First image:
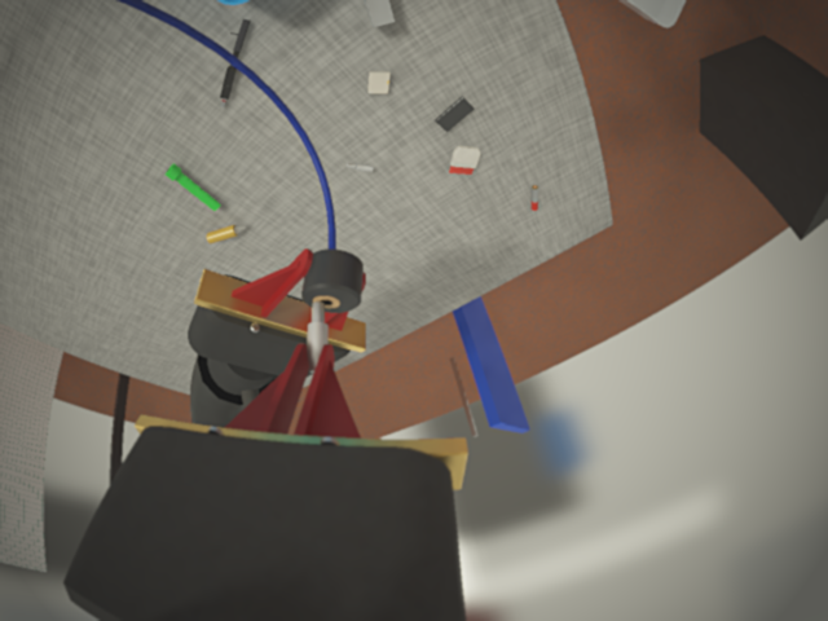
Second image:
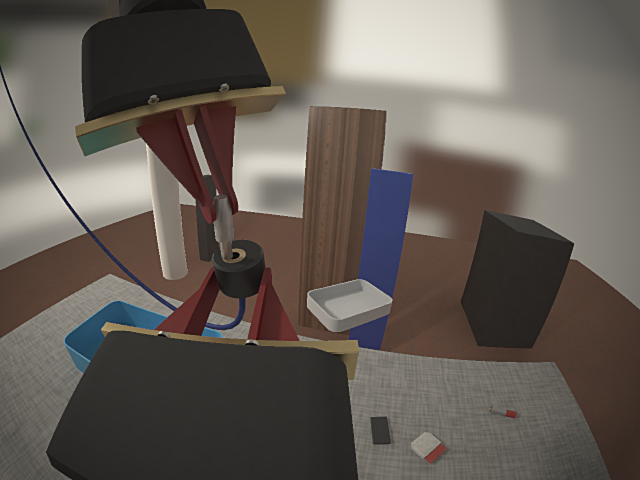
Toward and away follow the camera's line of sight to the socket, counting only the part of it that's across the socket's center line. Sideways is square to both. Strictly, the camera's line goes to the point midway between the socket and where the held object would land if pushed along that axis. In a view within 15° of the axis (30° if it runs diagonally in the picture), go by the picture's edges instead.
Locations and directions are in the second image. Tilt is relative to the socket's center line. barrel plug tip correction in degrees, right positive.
4

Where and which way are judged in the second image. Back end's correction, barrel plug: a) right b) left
b

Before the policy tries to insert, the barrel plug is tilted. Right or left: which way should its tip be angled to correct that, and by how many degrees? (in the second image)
Right, 4 degrees

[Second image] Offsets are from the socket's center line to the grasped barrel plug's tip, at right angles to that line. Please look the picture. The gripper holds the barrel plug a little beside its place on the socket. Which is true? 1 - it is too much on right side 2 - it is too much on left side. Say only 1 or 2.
2
